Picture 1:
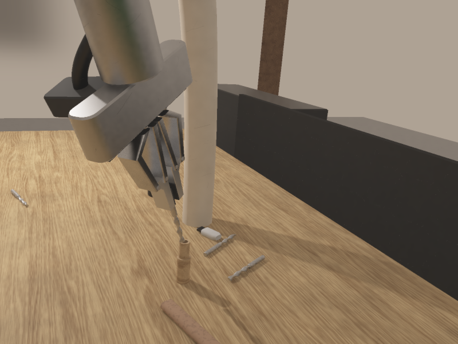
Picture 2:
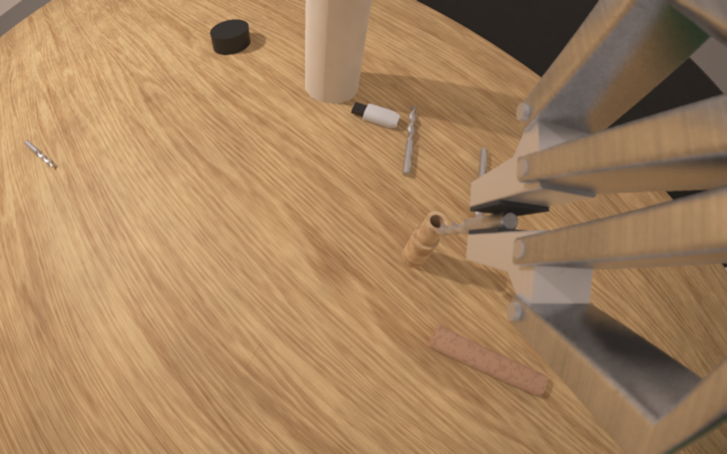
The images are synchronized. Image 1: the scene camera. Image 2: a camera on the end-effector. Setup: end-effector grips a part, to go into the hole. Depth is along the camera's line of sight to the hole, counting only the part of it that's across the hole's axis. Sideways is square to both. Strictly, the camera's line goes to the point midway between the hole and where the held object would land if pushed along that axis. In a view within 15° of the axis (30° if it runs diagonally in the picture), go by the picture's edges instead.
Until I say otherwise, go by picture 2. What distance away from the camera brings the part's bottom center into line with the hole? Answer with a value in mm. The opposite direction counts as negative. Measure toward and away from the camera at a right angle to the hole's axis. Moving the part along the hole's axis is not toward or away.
5.6

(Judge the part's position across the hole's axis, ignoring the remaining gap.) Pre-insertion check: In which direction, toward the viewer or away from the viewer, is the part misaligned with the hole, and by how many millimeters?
Toward the viewer, 5.6 mm

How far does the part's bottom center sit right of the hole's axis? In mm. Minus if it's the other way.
4.5

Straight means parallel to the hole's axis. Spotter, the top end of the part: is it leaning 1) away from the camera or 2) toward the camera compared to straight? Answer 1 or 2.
2

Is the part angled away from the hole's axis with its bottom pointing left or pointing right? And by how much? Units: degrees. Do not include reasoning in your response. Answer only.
left, 12°

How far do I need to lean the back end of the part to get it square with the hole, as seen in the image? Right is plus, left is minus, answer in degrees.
-12°

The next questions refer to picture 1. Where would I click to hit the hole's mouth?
[184, 241]

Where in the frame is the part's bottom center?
[182, 241]

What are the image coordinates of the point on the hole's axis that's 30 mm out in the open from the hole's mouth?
[185, 219]

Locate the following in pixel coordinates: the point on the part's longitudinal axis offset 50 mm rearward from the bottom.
[173, 212]

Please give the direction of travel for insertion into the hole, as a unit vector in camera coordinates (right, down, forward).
[-0.08, 0.95, 0.30]

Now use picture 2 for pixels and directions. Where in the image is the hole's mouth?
[437, 221]

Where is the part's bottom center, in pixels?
[440, 229]

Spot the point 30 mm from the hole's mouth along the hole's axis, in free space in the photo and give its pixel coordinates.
[454, 194]

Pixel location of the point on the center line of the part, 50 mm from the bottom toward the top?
[475, 225]

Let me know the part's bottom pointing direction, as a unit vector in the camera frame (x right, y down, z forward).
[-0.06, 0.04, 1.00]

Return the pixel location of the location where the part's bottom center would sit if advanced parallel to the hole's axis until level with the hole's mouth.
[438, 232]

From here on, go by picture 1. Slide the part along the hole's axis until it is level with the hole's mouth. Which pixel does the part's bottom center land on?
[182, 243]

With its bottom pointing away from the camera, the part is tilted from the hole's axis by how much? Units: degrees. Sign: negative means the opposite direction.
20

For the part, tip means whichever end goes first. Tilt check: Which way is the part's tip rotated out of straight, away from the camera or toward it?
The tip is rotated 20° away from the camera.

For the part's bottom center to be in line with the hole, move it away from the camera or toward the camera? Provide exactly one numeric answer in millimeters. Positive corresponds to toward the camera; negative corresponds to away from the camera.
-6.5
